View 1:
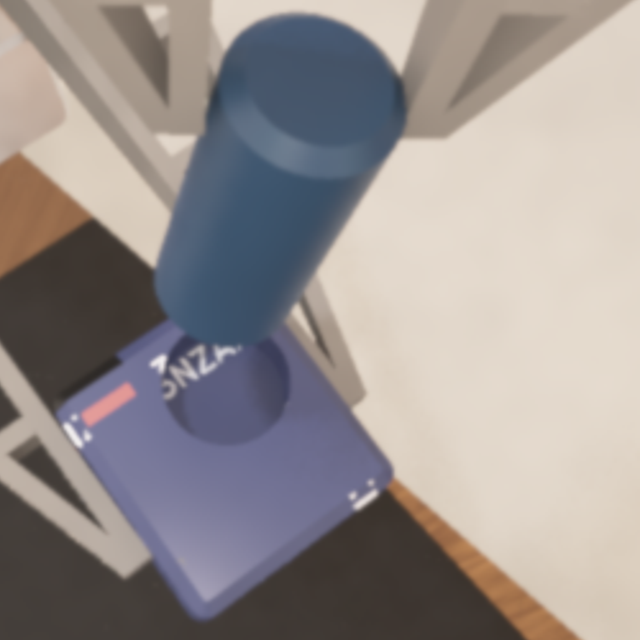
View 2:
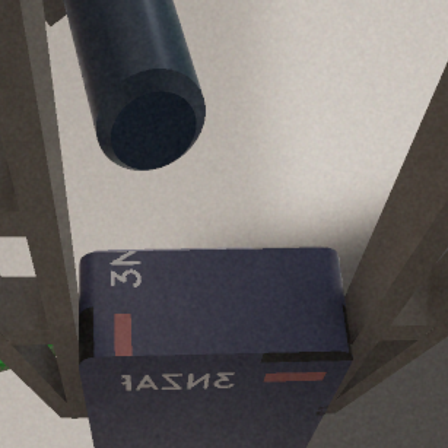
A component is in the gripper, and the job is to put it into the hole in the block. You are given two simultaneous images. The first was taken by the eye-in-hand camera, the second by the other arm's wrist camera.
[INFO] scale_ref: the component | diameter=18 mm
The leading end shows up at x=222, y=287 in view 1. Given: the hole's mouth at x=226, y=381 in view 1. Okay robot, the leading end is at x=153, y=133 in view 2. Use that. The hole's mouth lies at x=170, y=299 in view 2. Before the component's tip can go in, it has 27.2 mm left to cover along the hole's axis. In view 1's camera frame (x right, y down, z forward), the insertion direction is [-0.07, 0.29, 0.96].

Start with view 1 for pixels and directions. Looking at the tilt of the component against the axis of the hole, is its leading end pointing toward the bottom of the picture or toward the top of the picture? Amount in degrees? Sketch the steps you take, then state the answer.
Leading end at x=222, y=287
30 mm back along its center line: x=279, y=167
If it were straight, that would be at x=238, y=194
The difference has a component of 29.8 px toward the top of the picture
At about 9.06 px/mm, that's 29.8 / 9.06 = 3.3 mm
Its tail end leans asin(3.3 / 30) = 6° that way, so its leading end points toward the bottom of the picture
Answer: down, 6°
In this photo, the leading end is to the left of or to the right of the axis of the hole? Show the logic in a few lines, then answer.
Leading end at x=222, y=287, hole at x=226, y=381
Gap along the axis ≈ 27.2 mm
Pushed straight in, it lands at x=213, y=343
Its miss has a component of 13.4 px left
Scale that way ≈ 6.73 px/mm
Offset = 13.4 / 6.73 = 2.0 mm
Answer: left
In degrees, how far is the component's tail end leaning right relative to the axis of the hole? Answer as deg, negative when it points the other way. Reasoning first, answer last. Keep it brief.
Leading end at x=222, y=287
30 mm back along its center line: x=279, y=167
If it were straight, that would be at x=238, y=194
The difference has a component of 41.5 px right
At about 9.78 px/mm, that's 41.5 / 9.78 = 4.2 mm
Its tail end leans asin(4.2 / 30) = 8° that way, so its leading end points left
Answer: 8
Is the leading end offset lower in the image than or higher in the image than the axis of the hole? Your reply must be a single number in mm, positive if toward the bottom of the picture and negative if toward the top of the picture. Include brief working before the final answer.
Leading end at x=222, y=287, hole at x=226, y=381
Gap along the axis ≈ 27.2 mm
Pushed straight in, it lands at x=213, y=343
Its miss has a component of 37.4 px toward the top of the picture
Scale that way ≈ 6.53 px/mm
Offset = 37.4 / 6.53 = 5.7 mm
Answer: -5.7
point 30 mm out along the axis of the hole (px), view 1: x=239, y=324
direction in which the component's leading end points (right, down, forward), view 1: [-0.21, 0.38, 0.90]
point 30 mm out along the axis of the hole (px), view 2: x=163, y=150
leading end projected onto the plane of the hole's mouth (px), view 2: x=159, y=274
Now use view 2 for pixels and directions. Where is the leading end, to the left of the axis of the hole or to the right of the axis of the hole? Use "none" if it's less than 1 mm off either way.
left
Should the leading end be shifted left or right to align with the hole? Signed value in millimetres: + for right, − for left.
1.5
